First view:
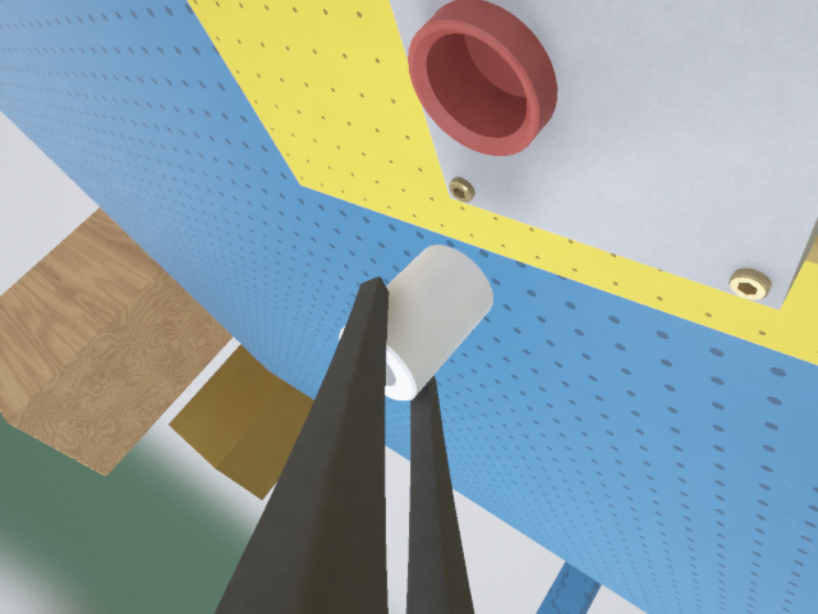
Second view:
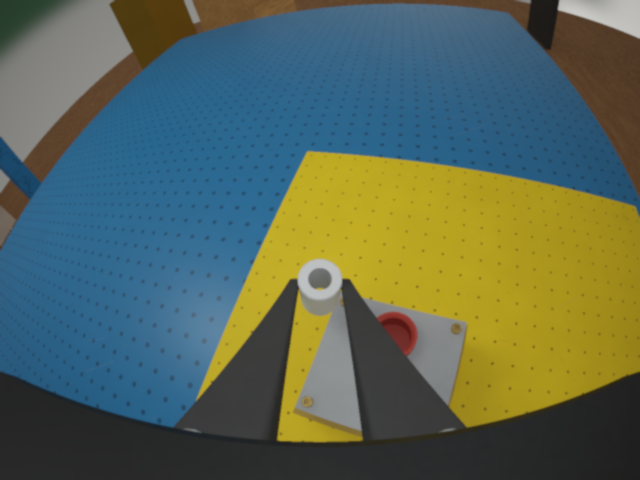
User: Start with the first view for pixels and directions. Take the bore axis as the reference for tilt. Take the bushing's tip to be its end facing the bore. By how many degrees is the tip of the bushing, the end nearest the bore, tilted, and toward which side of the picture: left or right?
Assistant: 6° to the right
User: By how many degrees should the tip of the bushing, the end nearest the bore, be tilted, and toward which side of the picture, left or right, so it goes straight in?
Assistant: 6° to the left
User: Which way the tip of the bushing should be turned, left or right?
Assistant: It should be turned to the left.
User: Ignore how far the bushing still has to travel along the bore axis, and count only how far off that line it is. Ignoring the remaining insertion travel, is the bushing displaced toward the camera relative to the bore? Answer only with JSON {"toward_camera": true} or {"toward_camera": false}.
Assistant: {"toward_camera": false}
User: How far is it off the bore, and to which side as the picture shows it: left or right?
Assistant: 20.9 mm to the right
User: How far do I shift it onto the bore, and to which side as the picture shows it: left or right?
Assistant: 20.9 mm to the left
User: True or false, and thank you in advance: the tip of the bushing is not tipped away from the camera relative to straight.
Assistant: False
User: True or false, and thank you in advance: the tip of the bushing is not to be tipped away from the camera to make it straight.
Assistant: True
